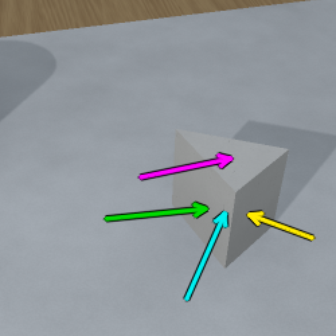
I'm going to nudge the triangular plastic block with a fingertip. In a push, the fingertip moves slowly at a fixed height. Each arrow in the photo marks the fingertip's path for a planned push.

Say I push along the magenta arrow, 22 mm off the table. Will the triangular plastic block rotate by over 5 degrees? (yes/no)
yes
